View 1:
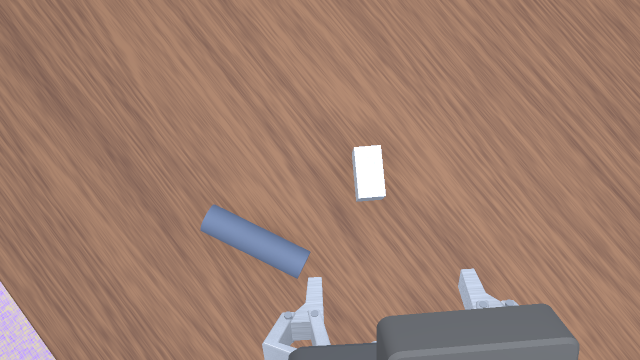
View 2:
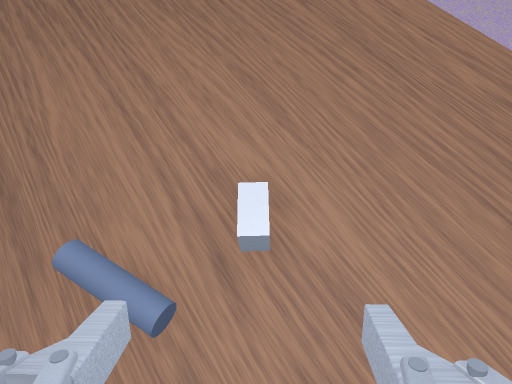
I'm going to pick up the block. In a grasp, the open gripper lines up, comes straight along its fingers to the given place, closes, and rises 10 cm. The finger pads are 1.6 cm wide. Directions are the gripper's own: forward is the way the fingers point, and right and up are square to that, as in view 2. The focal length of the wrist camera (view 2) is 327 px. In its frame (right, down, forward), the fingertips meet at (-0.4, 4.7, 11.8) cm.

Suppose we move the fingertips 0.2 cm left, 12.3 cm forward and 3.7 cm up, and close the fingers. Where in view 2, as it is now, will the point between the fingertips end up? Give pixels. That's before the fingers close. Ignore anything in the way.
(253, 160)

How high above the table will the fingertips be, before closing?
3.5 cm

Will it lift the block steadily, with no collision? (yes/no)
no
